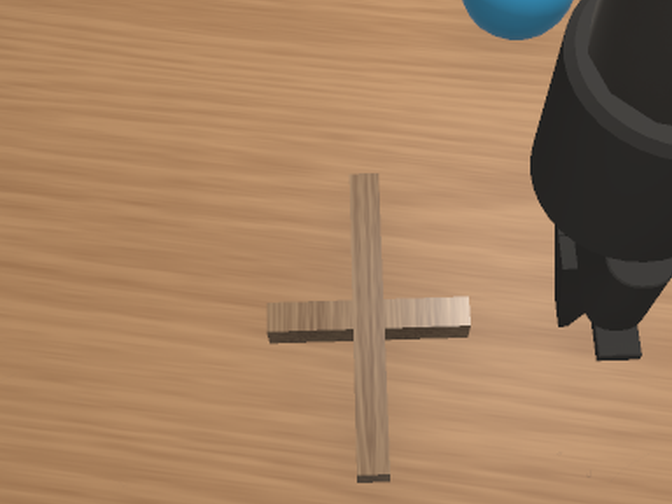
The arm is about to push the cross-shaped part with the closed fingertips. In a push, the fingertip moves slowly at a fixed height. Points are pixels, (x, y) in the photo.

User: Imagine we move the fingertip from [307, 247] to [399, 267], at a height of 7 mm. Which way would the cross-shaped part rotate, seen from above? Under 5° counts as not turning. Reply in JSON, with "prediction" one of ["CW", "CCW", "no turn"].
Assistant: {"prediction": "CW"}
